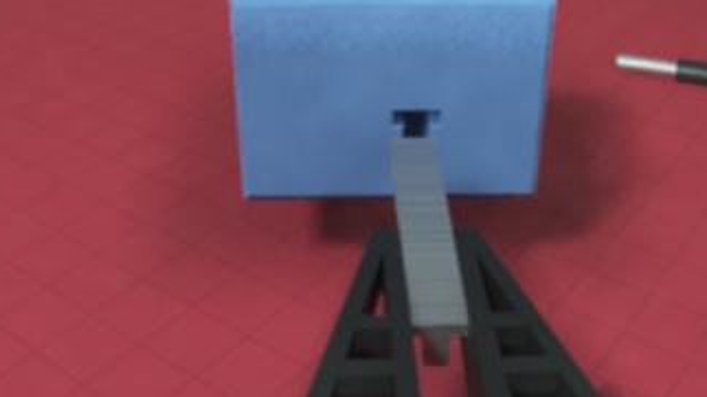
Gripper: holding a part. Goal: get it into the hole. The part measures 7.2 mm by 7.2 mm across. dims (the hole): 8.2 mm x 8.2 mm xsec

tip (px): (411, 157)
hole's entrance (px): (416, 132)
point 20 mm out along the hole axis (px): (427, 195)
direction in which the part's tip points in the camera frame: [0.01, -0.59, 0.81]
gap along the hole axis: 8.5 mm
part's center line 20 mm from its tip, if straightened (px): (422, 227)
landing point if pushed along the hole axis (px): (407, 132)
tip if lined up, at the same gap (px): (420, 157)
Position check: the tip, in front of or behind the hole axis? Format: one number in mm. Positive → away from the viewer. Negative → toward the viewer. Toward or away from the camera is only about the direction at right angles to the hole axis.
-0.4
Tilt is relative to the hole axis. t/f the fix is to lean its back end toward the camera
true
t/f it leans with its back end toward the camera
false
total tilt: 2°
